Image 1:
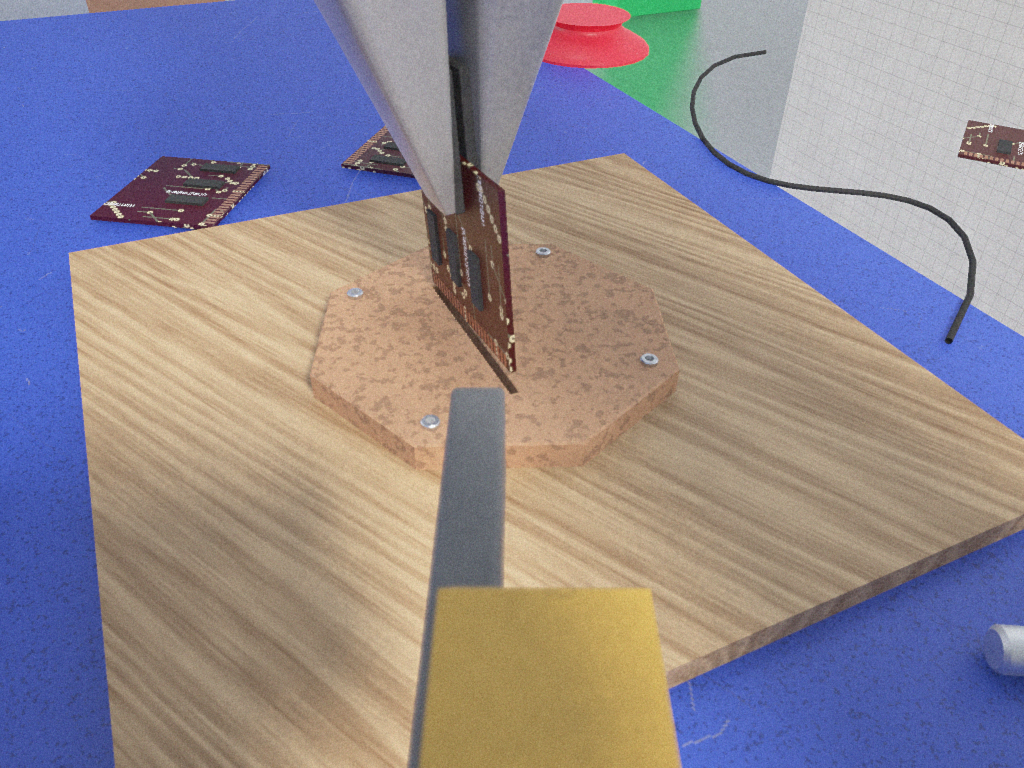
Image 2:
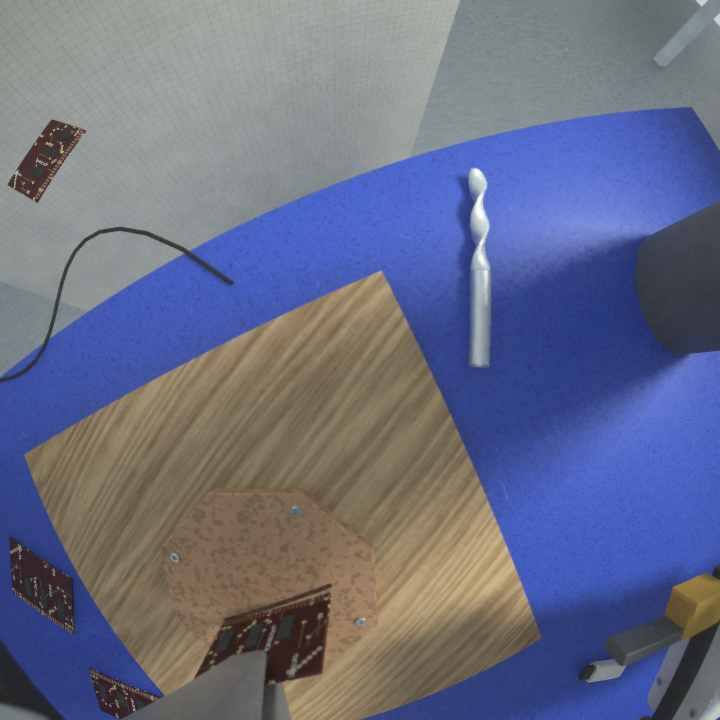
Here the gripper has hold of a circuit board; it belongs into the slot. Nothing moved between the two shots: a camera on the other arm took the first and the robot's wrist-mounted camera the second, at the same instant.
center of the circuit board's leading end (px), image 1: (470, 322)
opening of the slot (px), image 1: (471, 334)
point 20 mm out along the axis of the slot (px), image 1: (470, 267)
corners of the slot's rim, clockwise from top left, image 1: (432, 286), (439, 284), (518, 391), (510, 393)
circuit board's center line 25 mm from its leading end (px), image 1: (462, 233)
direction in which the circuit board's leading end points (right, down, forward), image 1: [0.05, 0.82, 0.57]
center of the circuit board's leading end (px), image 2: (274, 610)
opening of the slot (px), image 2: (275, 605)
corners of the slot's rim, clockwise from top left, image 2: (223, 618), (330, 583), (332, 587), (226, 622)
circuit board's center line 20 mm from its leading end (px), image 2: (264, 640)
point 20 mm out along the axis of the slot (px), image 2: (268, 631)
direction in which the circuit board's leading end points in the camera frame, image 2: [0.00, 0.00, 1.00]
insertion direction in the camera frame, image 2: [-0.05, 0.07, 1.00]
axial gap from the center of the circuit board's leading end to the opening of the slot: 3.8 mm
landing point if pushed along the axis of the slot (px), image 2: (275, 605)
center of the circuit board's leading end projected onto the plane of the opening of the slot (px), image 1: (471, 334)

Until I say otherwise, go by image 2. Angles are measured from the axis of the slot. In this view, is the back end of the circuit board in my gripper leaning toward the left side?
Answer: Yes

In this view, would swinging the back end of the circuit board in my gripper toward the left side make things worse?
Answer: Yes

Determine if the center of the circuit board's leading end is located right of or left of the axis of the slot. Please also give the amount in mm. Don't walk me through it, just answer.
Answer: right, 0.2 mm

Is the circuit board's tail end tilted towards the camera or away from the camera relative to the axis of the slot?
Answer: away

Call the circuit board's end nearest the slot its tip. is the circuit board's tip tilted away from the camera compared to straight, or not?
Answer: no

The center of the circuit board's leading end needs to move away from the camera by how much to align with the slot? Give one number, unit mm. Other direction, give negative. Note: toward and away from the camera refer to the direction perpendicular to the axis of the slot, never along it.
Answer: -0.2

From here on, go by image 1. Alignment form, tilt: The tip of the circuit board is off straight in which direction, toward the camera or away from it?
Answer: The tip is off straight by 3° toward the camera.
